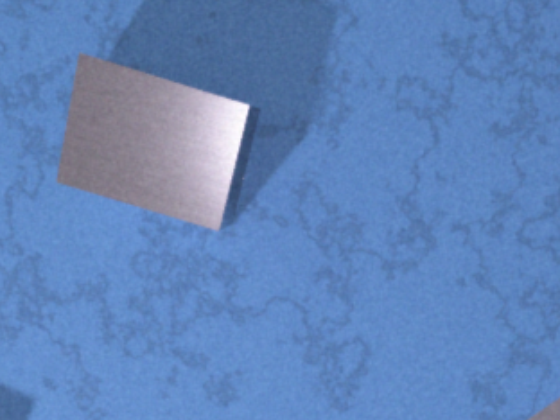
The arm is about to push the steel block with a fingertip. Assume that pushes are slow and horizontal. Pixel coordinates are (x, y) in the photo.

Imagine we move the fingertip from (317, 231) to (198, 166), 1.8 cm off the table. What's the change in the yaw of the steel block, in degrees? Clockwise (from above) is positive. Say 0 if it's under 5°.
0
